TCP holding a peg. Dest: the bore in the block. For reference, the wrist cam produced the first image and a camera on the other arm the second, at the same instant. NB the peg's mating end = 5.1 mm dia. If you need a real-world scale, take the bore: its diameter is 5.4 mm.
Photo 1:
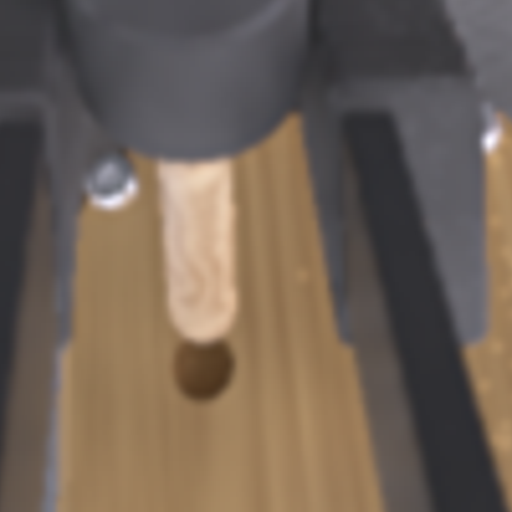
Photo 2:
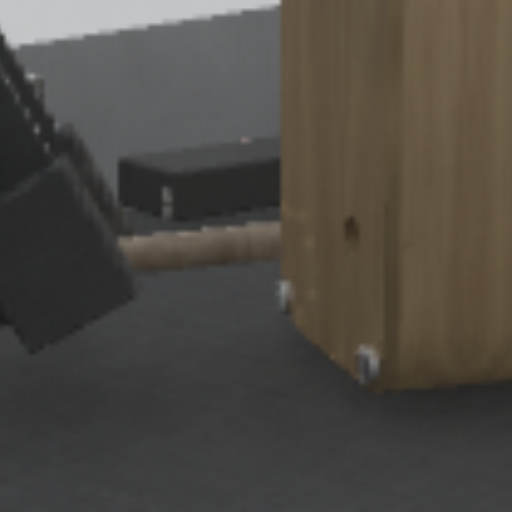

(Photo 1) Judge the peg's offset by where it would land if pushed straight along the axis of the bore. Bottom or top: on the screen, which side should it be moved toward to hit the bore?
bottom

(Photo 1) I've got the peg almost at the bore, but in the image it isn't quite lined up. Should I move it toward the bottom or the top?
bottom

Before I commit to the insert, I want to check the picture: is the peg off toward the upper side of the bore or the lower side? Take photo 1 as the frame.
It's off toward the upper side in the picture.

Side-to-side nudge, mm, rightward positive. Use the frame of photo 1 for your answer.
-2.5 mm

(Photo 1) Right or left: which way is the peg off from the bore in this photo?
It's off to the right.

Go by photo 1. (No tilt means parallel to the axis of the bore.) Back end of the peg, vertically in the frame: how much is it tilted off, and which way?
5°, up

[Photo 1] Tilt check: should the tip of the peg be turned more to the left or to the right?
right

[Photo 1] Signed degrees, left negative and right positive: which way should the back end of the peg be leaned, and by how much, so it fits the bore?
-14°
